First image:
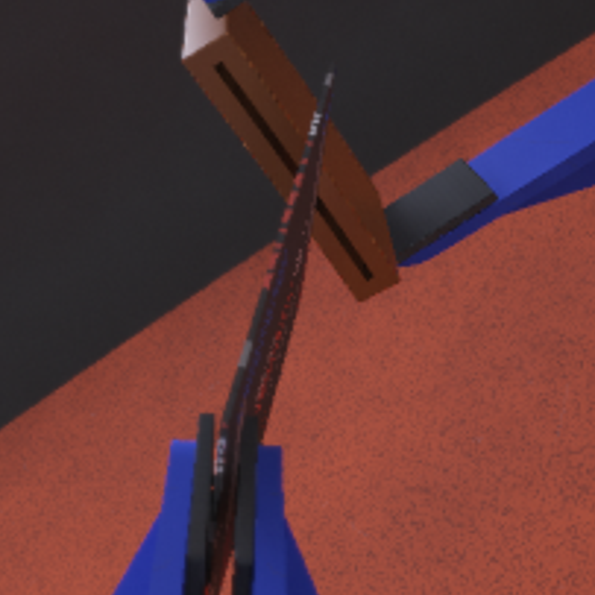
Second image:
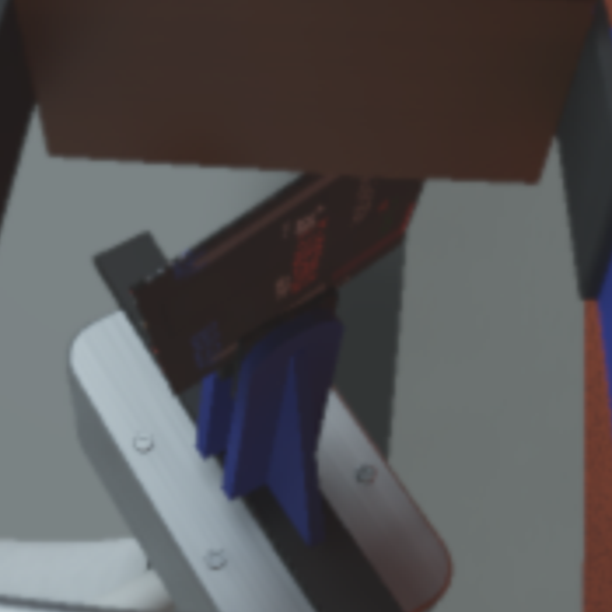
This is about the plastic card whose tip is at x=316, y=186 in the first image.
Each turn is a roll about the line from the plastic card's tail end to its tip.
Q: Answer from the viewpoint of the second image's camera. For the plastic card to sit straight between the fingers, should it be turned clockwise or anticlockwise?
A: Clockwise
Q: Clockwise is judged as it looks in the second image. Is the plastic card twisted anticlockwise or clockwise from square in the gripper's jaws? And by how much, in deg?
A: Anticlockwise, 2.4°
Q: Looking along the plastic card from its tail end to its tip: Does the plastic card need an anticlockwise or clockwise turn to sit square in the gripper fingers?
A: Anticlockwise
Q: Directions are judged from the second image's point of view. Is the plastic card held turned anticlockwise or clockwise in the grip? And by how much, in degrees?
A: Anticlockwise, 2.4°
